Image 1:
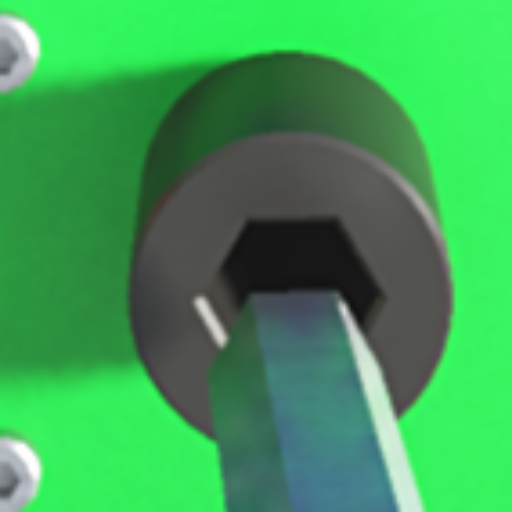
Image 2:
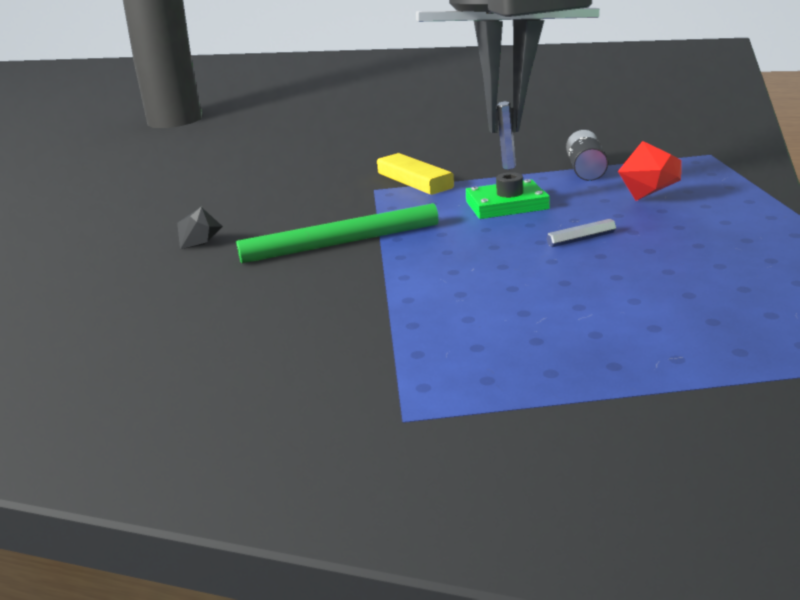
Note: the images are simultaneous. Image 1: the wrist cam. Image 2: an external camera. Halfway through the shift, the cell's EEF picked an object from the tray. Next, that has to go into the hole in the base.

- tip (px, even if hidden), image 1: (291, 365)
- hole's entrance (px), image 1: (290, 300)
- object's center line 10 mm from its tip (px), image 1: (313, 463)
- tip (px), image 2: (509, 167)
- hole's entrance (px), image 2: (509, 176)
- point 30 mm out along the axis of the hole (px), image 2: (508, 135)
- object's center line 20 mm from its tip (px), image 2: (506, 140)
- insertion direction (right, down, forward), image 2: [0.09, 0.88, 0.46]
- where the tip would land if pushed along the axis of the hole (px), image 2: (509, 176)
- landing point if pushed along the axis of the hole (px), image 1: (289, 299)
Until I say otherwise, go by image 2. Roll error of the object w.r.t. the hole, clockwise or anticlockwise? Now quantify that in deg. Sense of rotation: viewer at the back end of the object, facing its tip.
1 degree clockwise
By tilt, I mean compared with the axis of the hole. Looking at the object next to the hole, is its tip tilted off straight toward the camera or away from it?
Its tip is tilted off away from the camera.
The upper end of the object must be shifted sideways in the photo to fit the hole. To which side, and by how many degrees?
Right, 4°
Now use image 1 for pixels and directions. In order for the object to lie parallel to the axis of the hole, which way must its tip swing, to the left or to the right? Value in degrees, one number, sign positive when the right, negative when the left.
5
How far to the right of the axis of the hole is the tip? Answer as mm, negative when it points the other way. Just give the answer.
0
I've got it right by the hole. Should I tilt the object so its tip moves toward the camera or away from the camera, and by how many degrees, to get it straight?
Tip toward the camera, 4°
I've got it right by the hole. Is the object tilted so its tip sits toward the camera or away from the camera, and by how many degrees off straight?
Tip away from the camera, 4°
